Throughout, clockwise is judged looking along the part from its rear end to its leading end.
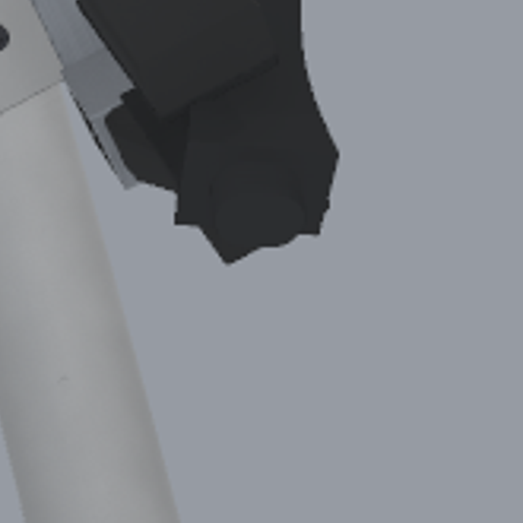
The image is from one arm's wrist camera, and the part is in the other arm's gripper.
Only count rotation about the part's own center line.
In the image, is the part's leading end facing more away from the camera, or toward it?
Toward
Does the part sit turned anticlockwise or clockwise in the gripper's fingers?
Anticlockwise
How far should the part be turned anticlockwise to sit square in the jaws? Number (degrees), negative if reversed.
-27
